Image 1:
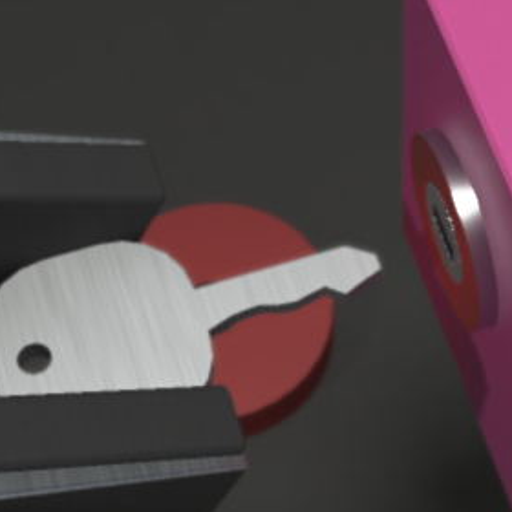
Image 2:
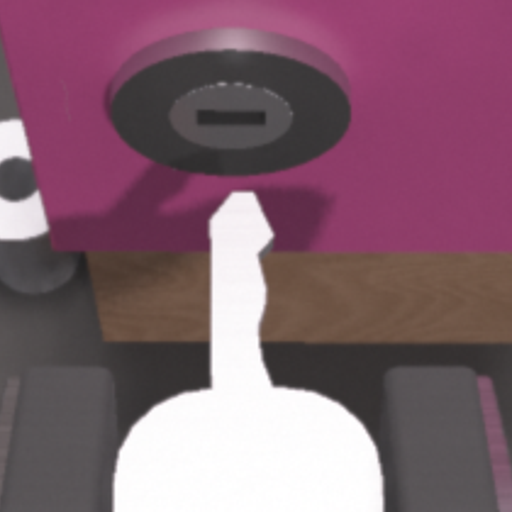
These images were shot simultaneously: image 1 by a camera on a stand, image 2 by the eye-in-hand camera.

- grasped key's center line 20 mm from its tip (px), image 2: (246,382)

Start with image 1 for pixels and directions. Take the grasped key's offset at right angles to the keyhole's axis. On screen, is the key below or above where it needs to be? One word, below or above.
below
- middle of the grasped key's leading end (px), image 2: (243,198)
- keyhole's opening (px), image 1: (443,233)

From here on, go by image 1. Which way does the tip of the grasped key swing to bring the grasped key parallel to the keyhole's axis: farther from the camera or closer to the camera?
closer
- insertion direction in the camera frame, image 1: [0.95, -0.28, 0.11]

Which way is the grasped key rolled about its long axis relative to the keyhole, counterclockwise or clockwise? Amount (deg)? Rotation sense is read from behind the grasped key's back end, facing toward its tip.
0°
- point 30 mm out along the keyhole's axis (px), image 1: (197,305)
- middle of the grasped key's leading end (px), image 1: (377,266)
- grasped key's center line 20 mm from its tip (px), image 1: (213,314)
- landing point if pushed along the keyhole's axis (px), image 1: (447,245)
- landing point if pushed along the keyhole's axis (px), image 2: (243,122)
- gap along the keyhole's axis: 8.6 mm
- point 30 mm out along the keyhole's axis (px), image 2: (229,396)
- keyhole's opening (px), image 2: (231,117)
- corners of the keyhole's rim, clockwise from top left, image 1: (434,202), (454,251), (453,263), (433,215)

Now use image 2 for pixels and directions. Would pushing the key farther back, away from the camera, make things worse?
Yes

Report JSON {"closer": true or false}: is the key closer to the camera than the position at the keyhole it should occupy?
{"closer": false}

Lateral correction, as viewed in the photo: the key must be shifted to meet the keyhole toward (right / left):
Left

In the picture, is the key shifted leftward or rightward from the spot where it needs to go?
It's shifted rightward.
